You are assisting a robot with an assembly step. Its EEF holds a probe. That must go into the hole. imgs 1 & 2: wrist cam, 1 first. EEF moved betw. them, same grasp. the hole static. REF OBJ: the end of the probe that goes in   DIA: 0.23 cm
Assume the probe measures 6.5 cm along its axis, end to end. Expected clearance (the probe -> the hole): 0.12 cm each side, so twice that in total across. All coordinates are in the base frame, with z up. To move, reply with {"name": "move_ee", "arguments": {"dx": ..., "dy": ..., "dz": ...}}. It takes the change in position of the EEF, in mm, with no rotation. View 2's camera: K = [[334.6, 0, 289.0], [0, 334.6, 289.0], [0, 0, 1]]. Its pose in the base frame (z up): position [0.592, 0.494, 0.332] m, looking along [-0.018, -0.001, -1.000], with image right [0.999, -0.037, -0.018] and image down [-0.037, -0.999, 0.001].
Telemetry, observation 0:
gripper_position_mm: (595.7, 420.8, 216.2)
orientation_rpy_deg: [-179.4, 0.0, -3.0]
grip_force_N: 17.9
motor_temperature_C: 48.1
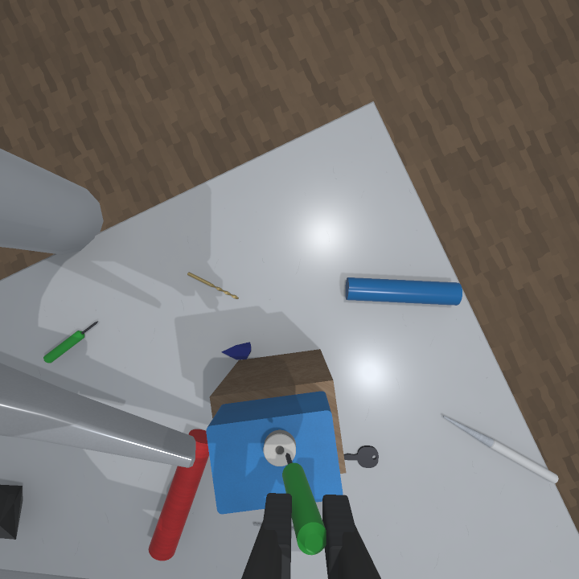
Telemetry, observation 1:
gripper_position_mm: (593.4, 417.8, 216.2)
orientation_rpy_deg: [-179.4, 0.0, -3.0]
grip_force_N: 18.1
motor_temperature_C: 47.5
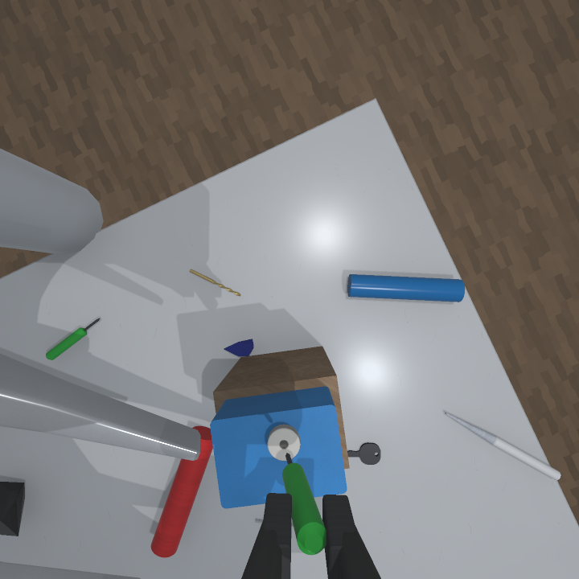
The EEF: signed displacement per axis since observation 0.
(-2.3, -3.0, 0.0)

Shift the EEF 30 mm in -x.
{"name": "move_ee", "arguments": {"dx": -30.0, "dy": 0.0, "dz": 0.0}}

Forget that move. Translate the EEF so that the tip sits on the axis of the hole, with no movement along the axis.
{"name": "move_ee", "arguments": {"dx": -2.2, "dy": -3.0, "dz": 0.0}}
